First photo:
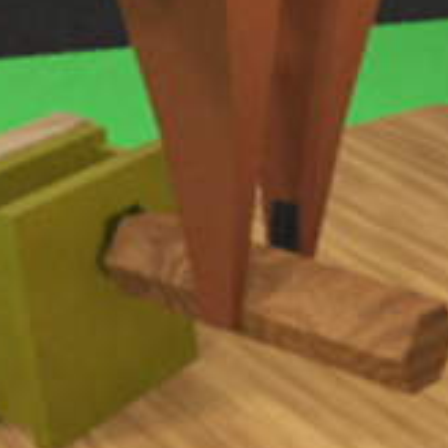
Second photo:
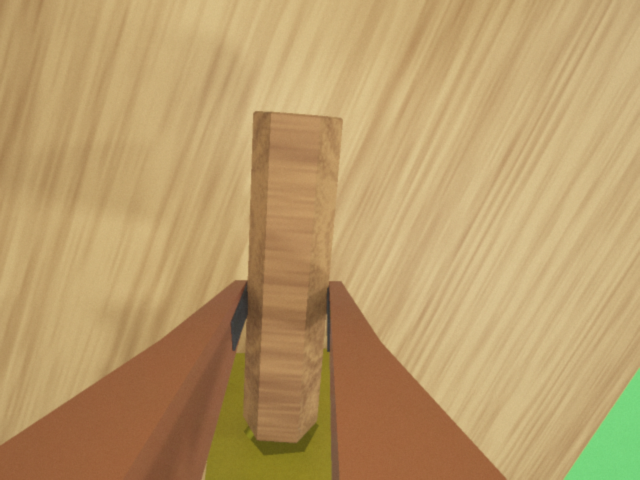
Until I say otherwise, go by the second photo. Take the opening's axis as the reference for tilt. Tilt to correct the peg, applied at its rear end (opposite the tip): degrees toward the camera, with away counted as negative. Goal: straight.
2°
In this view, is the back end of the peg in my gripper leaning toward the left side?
No
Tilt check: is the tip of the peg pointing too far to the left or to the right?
left
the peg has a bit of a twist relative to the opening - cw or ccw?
cw
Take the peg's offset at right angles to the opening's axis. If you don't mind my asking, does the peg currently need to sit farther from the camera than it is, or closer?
closer
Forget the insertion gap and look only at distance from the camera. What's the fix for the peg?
Move it toward the camera.
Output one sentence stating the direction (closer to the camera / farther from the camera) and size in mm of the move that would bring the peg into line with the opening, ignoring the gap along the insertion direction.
Move it 0.8 mm closer to the camera.
